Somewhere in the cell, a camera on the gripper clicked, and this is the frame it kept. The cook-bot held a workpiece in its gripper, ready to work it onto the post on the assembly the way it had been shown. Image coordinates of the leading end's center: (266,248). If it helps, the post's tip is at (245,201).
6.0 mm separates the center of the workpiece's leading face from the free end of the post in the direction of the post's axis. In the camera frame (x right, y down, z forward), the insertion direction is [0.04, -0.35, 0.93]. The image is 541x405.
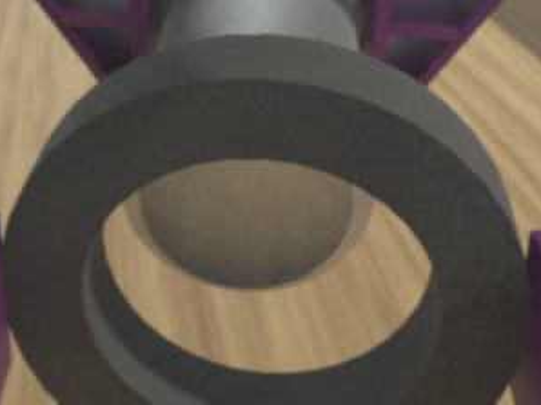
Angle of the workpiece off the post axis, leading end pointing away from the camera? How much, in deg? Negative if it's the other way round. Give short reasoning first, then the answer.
If it were straight, the workpiece would be seen about 37° from end-on
It's seen about 40° from end-on
Its rear end leans 40 - 37 = 3° further from the camera, so its leading end points nearer to the camera
=> -3
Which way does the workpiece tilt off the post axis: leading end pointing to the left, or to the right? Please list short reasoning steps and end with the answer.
Leading end at (266,248)
10 mm back along its center line: (254,349)
If it were straight, that would be at (261,344)
The difference has a component of 6.3 px to the left
At about 15.04 px/mm, that's 6.3 / 15.04 = 0.4 mm
Its rear end leans asin(0.4 / 10) = 2° that way, so its leading end points to the right
=> Right
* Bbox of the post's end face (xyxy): [139, 106, 353, 288]
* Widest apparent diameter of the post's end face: 215 px
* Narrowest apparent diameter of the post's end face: 181 px
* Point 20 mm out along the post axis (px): (228,389)
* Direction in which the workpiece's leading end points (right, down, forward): [0.09, -0.39, 0.92]
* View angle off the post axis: 35 degrees
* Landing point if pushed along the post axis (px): (268,202)
